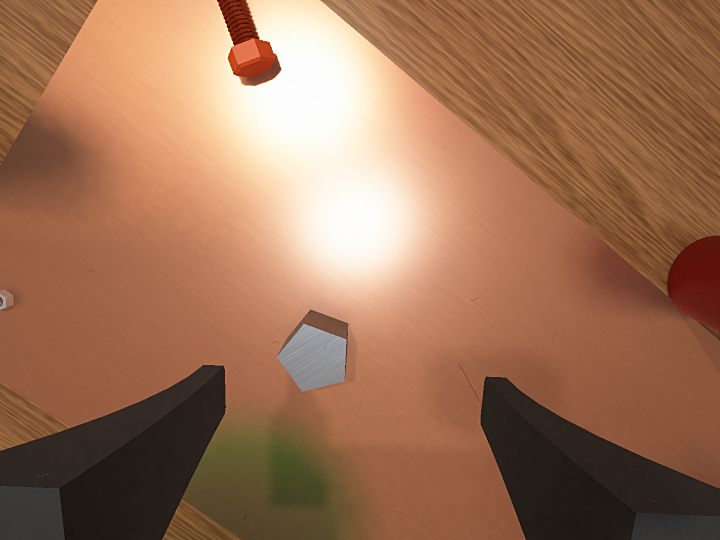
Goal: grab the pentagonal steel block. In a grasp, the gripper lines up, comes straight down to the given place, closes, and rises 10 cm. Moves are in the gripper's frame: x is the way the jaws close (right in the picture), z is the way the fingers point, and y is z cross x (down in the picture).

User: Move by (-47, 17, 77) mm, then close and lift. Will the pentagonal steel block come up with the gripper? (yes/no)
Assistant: yes
